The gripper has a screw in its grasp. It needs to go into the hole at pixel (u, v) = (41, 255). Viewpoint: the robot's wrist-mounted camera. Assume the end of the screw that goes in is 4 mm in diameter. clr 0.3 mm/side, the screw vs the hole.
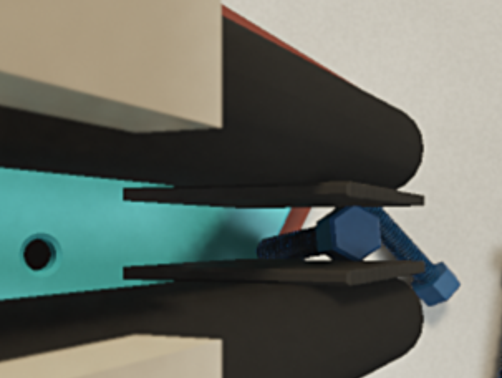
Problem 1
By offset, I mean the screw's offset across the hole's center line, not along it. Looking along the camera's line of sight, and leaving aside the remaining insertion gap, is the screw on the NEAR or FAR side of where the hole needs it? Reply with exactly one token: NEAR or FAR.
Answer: FAR

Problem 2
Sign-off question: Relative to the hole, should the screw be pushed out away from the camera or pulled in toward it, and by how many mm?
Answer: In toward the camera, 32.0 mm

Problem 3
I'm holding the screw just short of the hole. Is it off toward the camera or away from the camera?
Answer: It's off away from the camera.

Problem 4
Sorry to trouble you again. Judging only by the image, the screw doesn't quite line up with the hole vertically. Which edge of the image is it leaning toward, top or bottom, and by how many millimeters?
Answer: Top, 2.2 mm

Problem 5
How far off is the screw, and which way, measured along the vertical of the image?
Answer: 2.2 mm toward the top

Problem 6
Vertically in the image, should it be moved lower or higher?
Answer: Lower

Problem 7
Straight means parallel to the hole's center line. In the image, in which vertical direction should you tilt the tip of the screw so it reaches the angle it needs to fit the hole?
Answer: Up

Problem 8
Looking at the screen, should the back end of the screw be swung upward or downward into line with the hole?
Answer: downward
